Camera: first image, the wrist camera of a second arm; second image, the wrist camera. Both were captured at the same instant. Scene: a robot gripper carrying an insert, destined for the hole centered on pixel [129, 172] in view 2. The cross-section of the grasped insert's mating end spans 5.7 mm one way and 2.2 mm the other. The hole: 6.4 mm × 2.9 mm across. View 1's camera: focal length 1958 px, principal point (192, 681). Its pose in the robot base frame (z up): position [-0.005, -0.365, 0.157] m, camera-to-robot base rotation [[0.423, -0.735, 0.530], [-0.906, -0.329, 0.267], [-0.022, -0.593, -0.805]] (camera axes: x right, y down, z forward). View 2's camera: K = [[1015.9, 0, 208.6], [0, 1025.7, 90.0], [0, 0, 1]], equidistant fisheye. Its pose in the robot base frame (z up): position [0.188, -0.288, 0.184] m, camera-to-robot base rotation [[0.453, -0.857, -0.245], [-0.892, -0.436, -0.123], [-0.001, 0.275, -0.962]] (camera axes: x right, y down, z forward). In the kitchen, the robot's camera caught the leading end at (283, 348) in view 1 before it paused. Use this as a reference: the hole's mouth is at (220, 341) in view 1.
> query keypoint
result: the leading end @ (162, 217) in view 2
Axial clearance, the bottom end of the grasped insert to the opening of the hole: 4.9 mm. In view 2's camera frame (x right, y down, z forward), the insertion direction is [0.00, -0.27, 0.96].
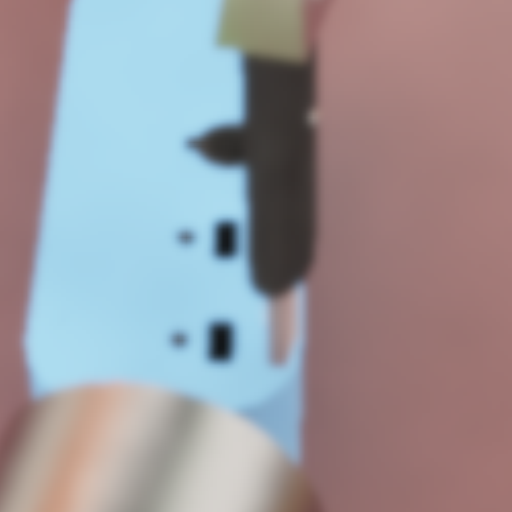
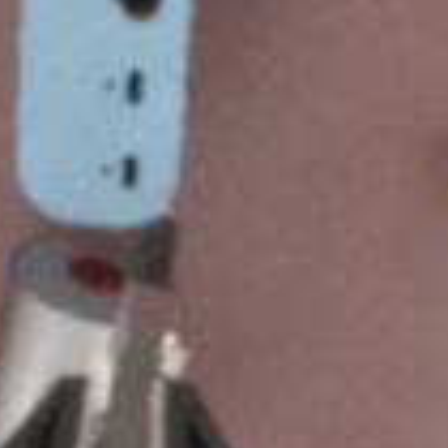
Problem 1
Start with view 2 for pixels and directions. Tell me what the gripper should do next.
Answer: Roll the insert 15° counterclockwise, as seen from its tail end. Move the insert 0.0069 m left and 0.0053 m towards the camera. Then guide it straight in.
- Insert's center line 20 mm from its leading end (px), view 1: (280, 184)
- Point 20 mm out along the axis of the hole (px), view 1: (218, 183)
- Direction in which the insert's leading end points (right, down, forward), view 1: [0.05, 0.59, 0.80]
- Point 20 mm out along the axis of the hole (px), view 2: (120, 217)
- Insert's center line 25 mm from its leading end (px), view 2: (151, 282)
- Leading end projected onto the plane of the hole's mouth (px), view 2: (163, 206)
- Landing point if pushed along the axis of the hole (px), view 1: (282, 384)
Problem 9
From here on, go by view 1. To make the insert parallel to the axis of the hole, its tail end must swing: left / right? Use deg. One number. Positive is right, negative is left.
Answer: 1
